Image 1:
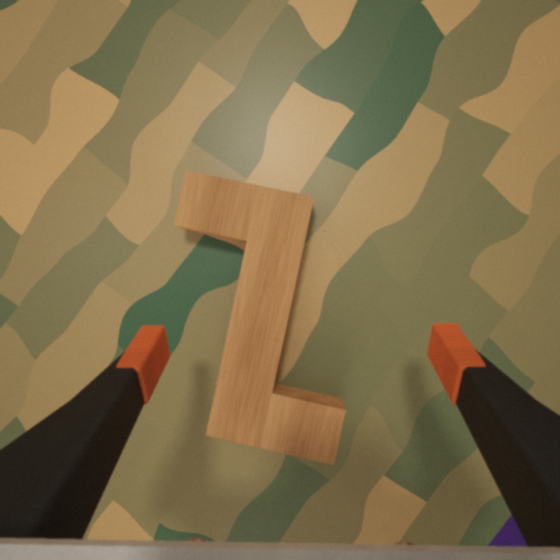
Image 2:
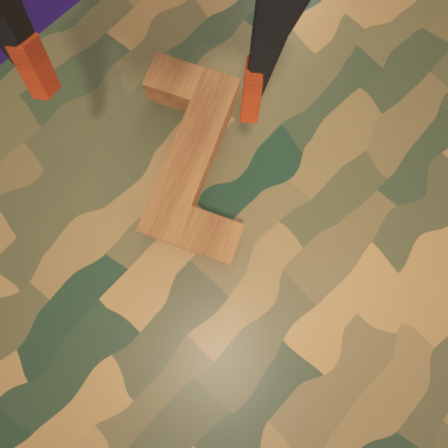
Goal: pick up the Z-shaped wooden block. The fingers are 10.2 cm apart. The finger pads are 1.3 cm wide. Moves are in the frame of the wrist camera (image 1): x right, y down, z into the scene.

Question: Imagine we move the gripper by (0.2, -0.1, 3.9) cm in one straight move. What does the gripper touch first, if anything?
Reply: Nothing
